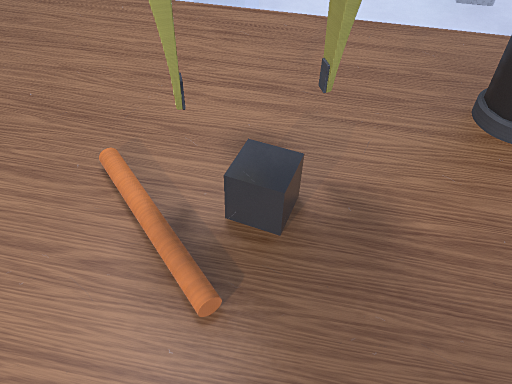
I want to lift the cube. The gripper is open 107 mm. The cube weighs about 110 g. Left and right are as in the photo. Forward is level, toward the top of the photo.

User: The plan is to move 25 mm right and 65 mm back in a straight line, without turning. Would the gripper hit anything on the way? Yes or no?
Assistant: No
